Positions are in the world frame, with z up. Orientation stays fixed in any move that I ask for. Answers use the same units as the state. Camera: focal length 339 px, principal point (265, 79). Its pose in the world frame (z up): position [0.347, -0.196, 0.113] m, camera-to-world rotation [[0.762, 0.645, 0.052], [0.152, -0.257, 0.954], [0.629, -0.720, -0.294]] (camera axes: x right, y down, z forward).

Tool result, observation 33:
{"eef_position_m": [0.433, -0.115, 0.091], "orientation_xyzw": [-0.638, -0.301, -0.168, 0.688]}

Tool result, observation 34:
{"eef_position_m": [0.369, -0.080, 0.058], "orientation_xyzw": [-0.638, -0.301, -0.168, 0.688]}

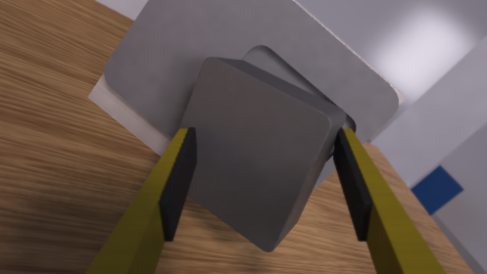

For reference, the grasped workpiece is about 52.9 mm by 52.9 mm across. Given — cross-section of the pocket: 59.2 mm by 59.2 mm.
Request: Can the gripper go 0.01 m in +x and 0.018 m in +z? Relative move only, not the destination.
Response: [0.010, 0.000, 0.018]

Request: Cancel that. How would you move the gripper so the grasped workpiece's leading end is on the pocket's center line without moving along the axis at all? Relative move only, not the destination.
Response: [0.000, 0.000, -0.001]
